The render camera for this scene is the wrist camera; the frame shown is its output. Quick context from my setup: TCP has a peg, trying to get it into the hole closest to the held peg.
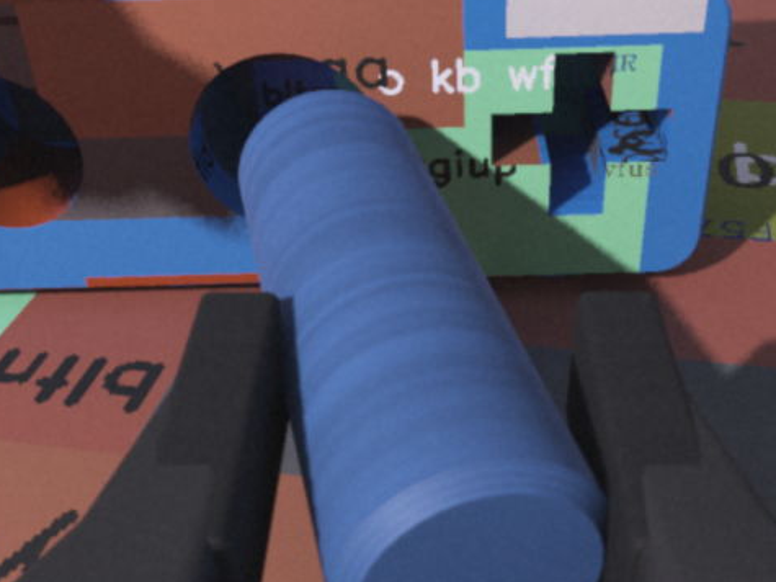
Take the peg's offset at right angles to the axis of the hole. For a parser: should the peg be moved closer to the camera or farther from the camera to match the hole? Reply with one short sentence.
It should be moved farther from the camera.
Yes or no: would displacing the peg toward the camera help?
No
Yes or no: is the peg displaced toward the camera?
Yes
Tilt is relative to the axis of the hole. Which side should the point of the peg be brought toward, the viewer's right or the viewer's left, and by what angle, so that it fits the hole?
The viewer's right, 14°
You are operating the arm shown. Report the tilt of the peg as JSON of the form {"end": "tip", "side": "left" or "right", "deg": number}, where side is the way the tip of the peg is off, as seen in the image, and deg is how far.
{"end": "tip", "side": "left", "deg": 14}
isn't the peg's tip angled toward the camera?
no
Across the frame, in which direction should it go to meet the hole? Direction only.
left
